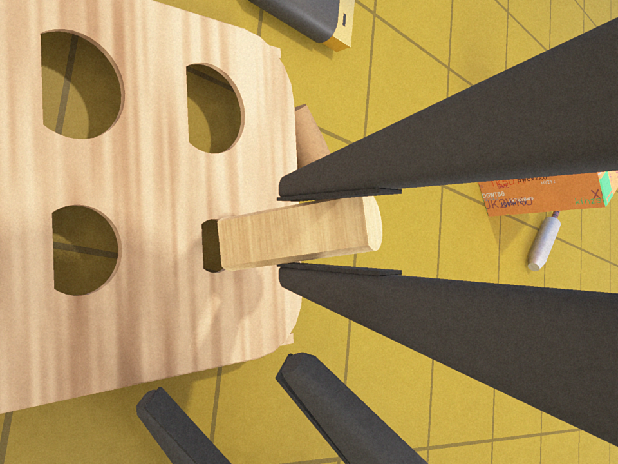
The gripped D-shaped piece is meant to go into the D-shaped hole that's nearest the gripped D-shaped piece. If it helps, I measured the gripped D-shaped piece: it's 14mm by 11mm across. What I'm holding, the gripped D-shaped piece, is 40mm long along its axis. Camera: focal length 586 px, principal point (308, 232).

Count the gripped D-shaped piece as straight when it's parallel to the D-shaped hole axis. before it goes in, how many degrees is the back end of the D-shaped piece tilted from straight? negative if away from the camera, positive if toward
-18°
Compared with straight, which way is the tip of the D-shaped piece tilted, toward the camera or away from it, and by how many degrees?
Toward the camera, 18°
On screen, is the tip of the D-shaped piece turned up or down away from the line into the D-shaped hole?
down
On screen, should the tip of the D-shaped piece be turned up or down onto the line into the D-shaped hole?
up
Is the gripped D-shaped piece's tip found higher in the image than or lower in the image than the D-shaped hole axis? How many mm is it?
higher, 0.2 mm
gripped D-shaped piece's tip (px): (228, 244)
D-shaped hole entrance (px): (215, 245)
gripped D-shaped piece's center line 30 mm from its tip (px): (332, 227)
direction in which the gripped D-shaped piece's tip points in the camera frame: [-0.89, 0.15, 0.43]
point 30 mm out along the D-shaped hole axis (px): (293, 240)
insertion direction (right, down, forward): [-0.72, 0.06, 0.70]
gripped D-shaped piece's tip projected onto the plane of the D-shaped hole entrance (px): (215, 245)
